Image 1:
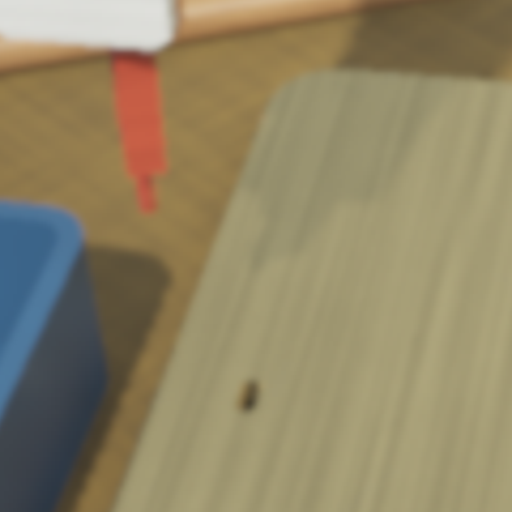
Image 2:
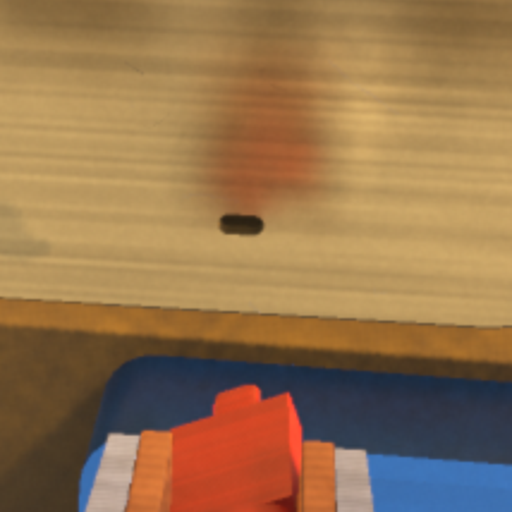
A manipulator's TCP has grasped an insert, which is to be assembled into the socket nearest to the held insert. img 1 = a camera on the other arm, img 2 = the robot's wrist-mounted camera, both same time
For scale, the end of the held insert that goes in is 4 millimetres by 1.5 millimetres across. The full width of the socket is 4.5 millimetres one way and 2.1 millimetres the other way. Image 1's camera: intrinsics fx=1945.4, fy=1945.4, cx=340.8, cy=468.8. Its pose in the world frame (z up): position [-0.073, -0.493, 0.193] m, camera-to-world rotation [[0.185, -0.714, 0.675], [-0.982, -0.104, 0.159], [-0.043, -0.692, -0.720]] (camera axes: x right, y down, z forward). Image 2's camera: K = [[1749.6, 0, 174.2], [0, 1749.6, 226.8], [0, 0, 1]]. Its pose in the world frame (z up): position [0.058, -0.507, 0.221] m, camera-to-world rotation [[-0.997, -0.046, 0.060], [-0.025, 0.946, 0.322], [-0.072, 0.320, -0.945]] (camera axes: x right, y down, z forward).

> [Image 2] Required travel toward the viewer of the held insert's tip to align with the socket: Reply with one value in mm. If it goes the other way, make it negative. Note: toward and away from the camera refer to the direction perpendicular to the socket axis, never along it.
7.3

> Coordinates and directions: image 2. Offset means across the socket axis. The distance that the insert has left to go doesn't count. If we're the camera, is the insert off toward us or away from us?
away from us

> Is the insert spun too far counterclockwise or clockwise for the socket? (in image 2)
Counterclockwise

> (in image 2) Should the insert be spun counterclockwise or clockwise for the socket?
Clockwise

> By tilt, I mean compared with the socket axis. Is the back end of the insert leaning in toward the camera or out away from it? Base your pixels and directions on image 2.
toward

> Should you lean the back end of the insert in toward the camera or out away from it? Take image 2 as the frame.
away
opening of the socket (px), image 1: (248, 396)
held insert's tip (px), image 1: (147, 200)
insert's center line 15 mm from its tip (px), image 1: (132, 64)
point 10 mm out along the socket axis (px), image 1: (240, 321)
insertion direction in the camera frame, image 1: [0.04, 0.69, 0.72]
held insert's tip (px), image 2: (237, 396)
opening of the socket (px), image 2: (241, 224)
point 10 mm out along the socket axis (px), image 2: (237, 259)
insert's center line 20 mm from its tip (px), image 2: (233, 496)
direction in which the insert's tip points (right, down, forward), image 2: [0.05, -0.28, 0.96]
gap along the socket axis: 24.4 mm
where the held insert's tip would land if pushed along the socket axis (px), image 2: (246, 295)
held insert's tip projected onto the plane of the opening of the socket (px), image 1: (175, 394)
